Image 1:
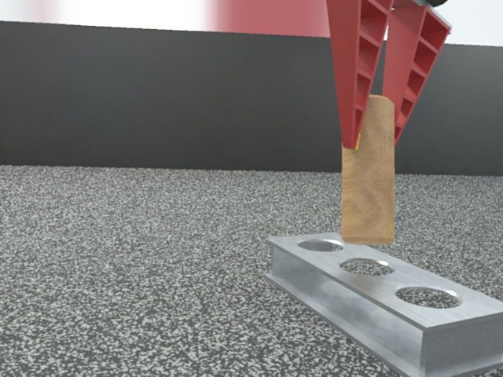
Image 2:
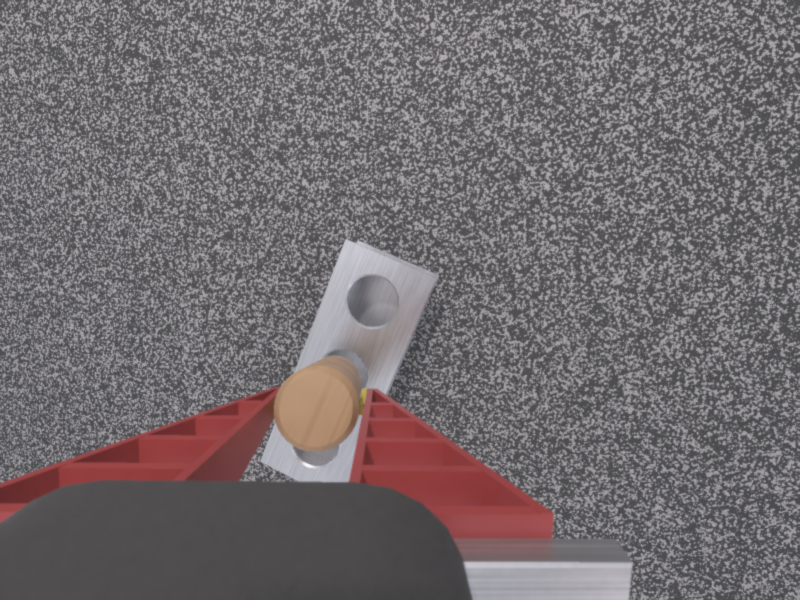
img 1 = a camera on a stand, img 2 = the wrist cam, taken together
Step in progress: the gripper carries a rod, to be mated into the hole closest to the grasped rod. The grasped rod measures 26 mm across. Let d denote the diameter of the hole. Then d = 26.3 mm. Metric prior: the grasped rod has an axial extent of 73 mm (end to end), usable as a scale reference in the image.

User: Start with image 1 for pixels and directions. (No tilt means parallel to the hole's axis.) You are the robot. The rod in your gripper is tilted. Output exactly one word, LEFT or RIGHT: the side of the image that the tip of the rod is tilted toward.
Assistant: RIGHT
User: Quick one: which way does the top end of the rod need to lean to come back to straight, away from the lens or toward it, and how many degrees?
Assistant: Toward the lens, 19.0°
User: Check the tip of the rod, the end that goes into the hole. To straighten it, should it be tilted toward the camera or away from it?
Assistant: Away from it
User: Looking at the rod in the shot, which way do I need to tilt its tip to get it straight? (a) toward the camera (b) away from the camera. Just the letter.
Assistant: b
